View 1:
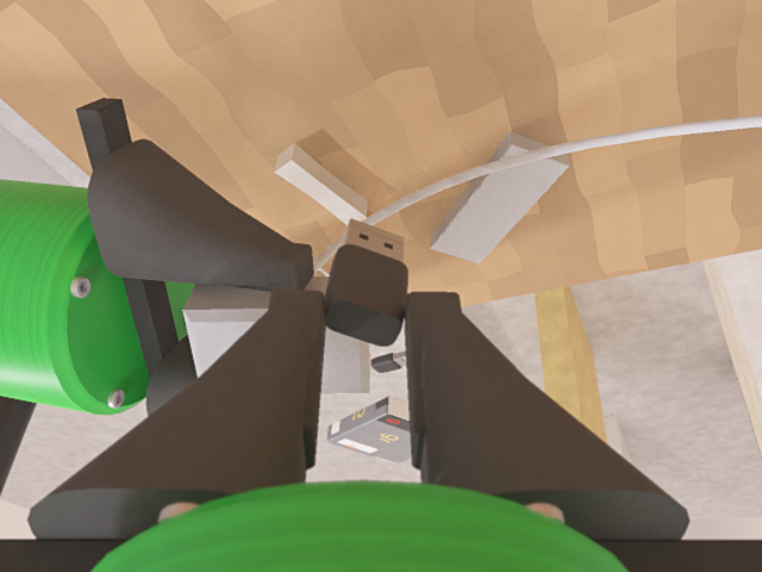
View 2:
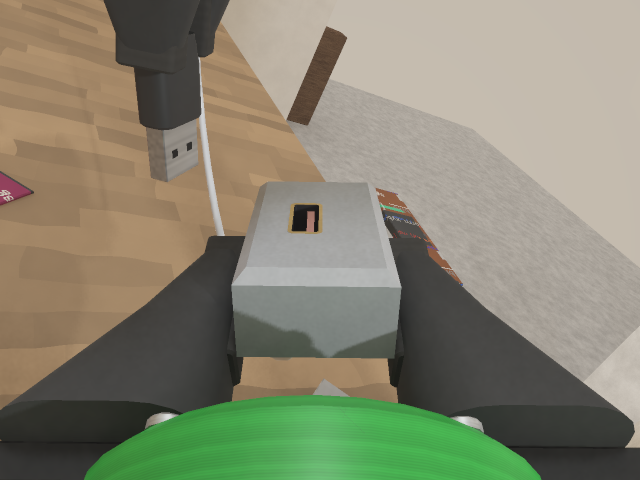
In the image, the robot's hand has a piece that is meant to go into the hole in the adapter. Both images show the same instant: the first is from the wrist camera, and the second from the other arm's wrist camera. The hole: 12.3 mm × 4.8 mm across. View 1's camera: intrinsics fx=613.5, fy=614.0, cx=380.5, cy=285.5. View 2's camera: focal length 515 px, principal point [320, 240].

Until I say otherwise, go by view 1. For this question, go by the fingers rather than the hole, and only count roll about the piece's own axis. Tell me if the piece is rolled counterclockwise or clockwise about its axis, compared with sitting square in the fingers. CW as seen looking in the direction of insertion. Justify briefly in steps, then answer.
Across its tip, its midline runs from [347, 226] to [400, 245]
Square in the fingers, that would run from [345, 234] to [402, 237]
So it's rolled about 20° clockwise
Answer: clockwise
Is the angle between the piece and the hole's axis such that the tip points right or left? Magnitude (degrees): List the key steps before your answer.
Tip at [374, 235]
20 mm back along its center line: [367, 291]
If it were straight, that would be at [373, 286]
The difference has a component of 5.5 px left
At about 5.5 px/mm, that's 5.5 / 5.5 = 1.0 mm
Its tail end leans asin(1.0 / 20) = 3° that way, so its tip points right
Answer: right, 3°
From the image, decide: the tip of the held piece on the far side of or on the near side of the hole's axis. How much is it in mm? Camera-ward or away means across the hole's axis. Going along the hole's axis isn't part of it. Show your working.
View 1: tip at [374, 235], hole at [277, 352]
View 2: tip at [175, 171], hole at [305, 217]
Let g be the gap along the axis, d the offset away from view 1's camera, and s the offset to the right in view 1
s ≈ 17.6 mm
In view 1 it looks -27.4 mm out along the axis: 0.62 g + 0.78 d - 0.08 s = -27.4
In view 2 it looks 10.4 mm out along the axis: 0.91 g - 0.08 d + 0.4 s = 10.4
Solving: g = 0.7 mm, d = -33.9 mm
Answer: near side, 33.9 mm
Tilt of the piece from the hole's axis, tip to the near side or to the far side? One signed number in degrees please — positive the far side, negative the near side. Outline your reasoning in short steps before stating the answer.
If it were straight, the piece would be seen about 27° from end-on
It's seen about 31° from end-on
Its tail end leans 31 - 27 = 4° to the far side, so its tip points to the near side
Answer: -4
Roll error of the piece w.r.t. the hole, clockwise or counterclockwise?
clockwise
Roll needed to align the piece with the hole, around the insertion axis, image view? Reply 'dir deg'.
ccw 22
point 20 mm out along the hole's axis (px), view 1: [264, 411]
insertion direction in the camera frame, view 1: [-0.01, -0.52, 0.85]
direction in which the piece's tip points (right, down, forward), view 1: [0.05, -0.57, 0.82]
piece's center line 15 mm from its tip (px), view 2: [170, 106]
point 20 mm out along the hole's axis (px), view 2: [306, 110]
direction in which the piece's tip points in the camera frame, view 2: [-0.07, 0.86, 0.51]
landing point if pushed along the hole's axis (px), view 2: [175, 173]
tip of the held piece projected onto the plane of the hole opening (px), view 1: [374, 234]
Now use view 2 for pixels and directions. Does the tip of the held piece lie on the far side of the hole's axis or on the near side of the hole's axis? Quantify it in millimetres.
far side, 28.1 mm
